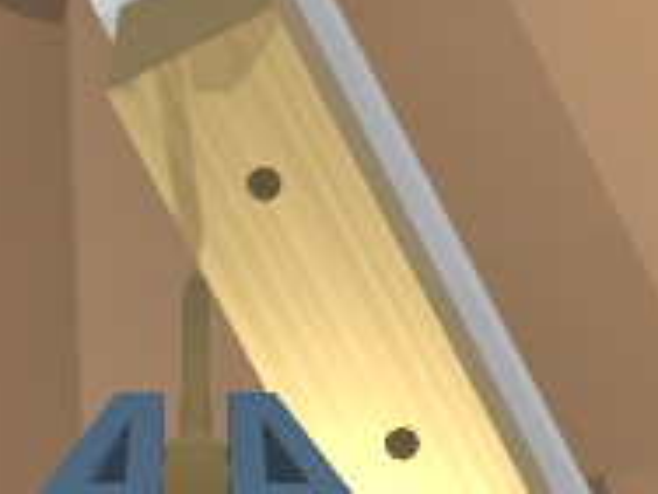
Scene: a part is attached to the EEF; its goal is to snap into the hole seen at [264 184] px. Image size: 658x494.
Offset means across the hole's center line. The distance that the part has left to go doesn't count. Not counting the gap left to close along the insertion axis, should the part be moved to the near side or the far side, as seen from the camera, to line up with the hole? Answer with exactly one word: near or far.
near
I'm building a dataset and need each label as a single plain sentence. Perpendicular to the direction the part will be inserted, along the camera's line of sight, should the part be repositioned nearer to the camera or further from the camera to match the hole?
It should be repositioned nearer to the camera.
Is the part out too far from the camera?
Yes
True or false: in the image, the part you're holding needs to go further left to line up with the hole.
False
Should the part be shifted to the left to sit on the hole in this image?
No
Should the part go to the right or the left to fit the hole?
It should go to the right.
